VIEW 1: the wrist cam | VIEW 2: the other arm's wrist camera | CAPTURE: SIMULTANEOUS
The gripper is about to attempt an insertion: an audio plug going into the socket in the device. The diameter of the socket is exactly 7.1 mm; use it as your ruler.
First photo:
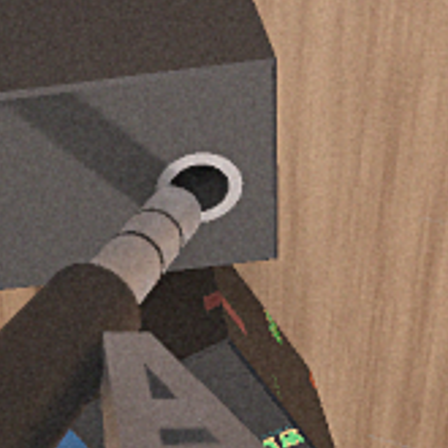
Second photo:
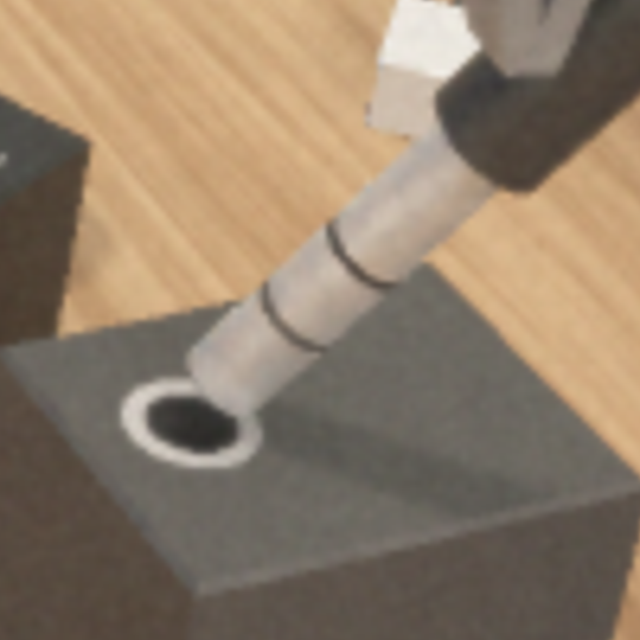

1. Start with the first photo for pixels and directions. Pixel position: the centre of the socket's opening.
(198, 188)

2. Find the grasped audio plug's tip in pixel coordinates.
(176, 209)

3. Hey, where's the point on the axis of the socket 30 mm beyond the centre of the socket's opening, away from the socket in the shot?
(245, 378)

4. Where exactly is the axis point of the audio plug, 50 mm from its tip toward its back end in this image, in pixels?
(5, 411)

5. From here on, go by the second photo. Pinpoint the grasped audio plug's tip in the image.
(215, 387)

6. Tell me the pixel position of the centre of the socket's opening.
(191, 423)

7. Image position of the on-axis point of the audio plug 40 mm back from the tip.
(584, 49)

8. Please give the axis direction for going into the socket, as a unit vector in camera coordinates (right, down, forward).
[-0.13, 0.89, 0.43]

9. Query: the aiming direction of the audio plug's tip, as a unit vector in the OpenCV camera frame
[-0.59, 0.66, 0.47]

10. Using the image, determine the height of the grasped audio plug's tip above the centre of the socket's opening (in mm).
1.3 mm

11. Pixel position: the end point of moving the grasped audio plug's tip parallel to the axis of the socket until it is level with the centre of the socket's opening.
(212, 401)

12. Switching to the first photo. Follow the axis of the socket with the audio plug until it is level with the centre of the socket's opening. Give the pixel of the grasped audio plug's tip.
(175, 203)

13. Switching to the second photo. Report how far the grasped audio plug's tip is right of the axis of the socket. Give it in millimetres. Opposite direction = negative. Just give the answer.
1.1

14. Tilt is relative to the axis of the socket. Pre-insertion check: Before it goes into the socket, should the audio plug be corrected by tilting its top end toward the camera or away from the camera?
Its top end should be tilted 3° away from the camera.

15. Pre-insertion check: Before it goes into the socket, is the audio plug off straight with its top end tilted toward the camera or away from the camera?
Its top end is tilted 3° toward the camera.

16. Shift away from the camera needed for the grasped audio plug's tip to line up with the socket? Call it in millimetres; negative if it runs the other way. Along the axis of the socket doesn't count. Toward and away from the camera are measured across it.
-3.2

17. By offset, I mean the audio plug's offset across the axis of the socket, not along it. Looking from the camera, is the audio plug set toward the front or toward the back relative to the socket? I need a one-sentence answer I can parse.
It is set toward the back.

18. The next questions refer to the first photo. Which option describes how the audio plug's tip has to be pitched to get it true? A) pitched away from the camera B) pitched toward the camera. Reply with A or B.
B
